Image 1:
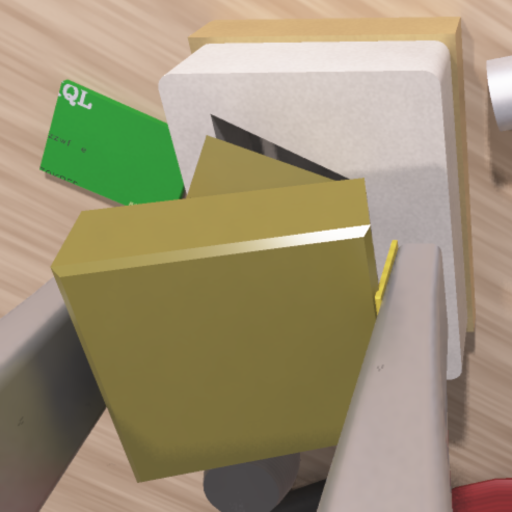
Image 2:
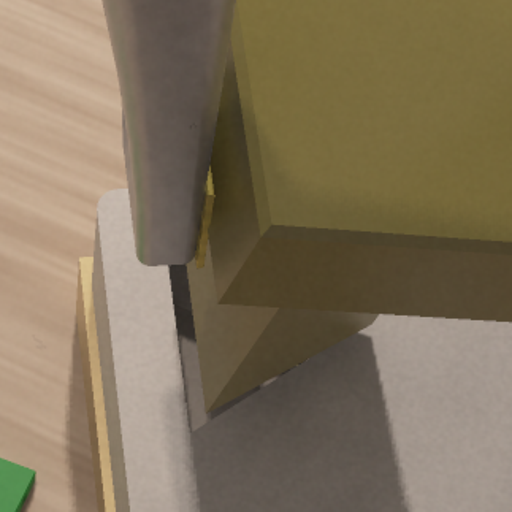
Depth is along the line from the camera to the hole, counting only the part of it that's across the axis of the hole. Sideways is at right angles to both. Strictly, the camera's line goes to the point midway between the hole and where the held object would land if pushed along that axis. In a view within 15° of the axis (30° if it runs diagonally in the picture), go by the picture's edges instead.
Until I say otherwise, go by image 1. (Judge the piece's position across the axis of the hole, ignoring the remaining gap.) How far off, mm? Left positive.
-1.2 mm

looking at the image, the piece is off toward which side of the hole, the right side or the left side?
the right side

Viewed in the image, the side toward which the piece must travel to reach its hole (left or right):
Left

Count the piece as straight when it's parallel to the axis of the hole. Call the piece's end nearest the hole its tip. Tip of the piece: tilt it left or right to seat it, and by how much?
Right by 11°

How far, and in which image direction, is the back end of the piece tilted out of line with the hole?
11° to the right

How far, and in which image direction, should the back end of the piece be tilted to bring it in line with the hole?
11° to the left
